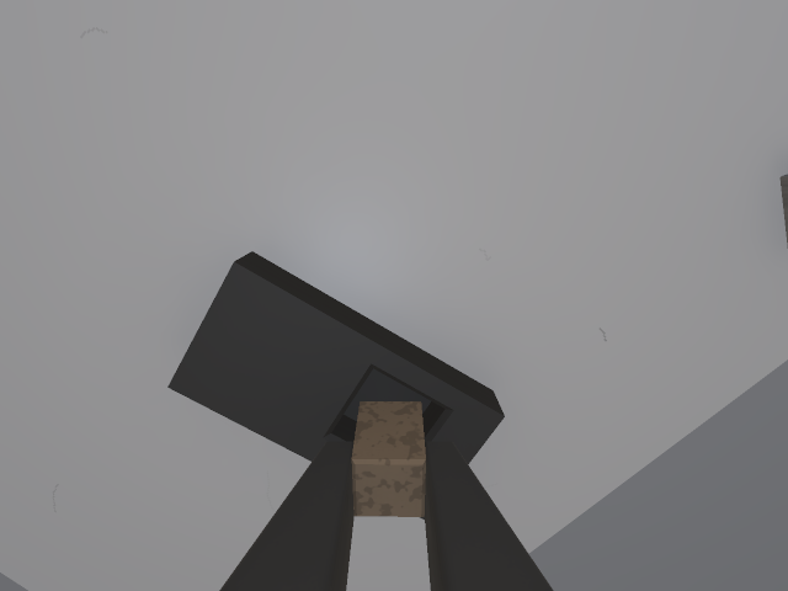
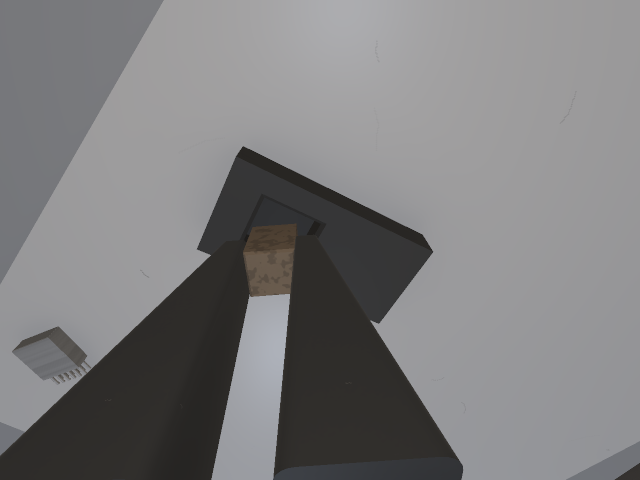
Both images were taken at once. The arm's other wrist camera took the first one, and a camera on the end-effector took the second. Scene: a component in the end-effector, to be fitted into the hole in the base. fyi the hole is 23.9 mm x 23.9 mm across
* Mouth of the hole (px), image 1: (387, 424)
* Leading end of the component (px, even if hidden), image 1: (390, 425)
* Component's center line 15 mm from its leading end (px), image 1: (389, 463)
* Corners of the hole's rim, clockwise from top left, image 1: (373, 371), (445, 411), (401, 473), (330, 436)
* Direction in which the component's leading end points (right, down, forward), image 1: [0.01, -0.34, 0.94]
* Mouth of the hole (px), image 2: (279, 237)
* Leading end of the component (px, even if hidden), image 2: (277, 244)
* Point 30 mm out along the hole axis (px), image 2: (273, 280)
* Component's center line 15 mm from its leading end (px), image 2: (274, 261)
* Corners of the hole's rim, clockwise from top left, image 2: (263, 199), (321, 225), (293, 272), (239, 249)
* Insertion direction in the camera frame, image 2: [-0.03, -0.46, 0.89]
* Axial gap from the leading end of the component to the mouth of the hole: 2.9 mm
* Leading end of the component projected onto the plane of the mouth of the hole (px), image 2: (277, 241)
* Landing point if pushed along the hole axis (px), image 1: (390, 419)
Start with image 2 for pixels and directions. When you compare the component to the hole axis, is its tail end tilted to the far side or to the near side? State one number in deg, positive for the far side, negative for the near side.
-5
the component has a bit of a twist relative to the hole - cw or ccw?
ccw
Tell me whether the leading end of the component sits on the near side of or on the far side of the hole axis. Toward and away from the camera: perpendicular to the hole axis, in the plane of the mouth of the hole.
Far side
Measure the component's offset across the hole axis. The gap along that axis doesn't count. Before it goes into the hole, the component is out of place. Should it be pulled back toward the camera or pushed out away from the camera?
Pulled back
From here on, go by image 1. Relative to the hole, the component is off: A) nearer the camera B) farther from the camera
A
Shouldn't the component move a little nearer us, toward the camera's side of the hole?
No
